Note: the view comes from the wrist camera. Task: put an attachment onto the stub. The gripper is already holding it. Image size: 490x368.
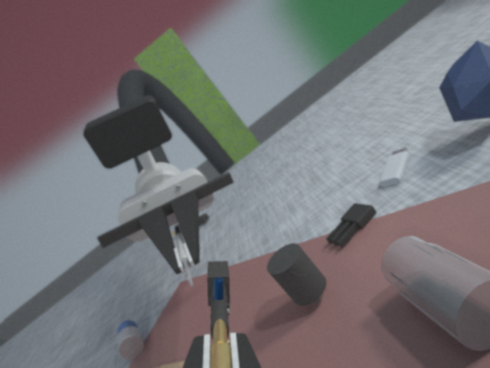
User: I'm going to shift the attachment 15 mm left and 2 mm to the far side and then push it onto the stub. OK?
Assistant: No. Tilt the attachment's rear end 9 degrees right, pivoting on its leading end. Turn it 24 degrees counterclockwise, as seen from its rear end. Then make that move, and slide it straight on.
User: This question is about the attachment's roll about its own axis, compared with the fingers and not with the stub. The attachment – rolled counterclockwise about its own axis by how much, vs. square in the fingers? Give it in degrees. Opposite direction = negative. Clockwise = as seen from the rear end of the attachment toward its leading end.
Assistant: 0
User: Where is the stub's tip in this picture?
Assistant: [190, 282]
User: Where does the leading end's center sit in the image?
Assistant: [218, 273]
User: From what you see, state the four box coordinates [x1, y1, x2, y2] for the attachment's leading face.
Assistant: [207, 260, 228, 287]
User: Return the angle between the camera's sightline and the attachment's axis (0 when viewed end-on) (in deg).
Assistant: 24 degrees
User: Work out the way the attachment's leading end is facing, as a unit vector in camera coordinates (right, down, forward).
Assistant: [-0.09, -0.17, 0.98]
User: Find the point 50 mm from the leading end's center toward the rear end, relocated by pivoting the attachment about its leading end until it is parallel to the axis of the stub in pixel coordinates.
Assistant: [239, 319]
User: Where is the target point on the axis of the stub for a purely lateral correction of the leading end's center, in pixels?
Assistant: [191, 287]
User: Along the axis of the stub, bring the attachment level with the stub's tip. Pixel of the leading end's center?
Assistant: [216, 269]
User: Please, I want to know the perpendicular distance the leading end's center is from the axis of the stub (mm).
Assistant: 15 mm
